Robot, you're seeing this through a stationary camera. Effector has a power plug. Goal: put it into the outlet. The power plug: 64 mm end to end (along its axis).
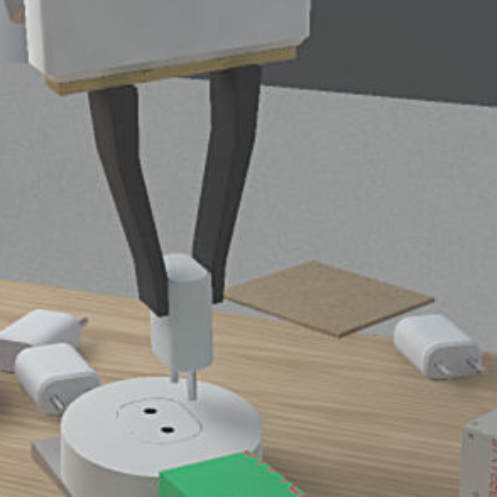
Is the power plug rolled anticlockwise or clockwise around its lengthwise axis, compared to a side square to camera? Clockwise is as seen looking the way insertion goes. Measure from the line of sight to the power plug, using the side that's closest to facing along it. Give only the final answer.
Anticlockwise
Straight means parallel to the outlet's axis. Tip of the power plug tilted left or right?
Right
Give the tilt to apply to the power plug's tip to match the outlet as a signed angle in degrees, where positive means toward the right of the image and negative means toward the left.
-4°
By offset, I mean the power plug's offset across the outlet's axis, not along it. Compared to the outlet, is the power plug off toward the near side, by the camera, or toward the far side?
Toward the far side, 16.3 mm.
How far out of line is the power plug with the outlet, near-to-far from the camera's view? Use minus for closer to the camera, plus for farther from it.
+16.3 mm
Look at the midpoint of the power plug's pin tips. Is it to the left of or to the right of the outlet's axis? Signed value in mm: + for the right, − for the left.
10.8
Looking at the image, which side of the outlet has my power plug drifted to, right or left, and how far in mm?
Right, 10.8 mm
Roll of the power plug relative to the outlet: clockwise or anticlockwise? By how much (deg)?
0 degrees
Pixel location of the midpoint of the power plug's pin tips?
[183, 390]
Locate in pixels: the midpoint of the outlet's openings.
[158, 420]
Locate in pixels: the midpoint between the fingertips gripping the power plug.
[181, 300]
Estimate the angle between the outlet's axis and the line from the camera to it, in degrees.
61
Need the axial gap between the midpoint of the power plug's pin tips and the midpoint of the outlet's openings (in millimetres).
7.1
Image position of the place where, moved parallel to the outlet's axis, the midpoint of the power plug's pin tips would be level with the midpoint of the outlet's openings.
[182, 404]
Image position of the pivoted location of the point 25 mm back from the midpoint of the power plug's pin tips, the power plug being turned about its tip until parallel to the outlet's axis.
[185, 342]
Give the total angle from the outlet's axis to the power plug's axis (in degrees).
4
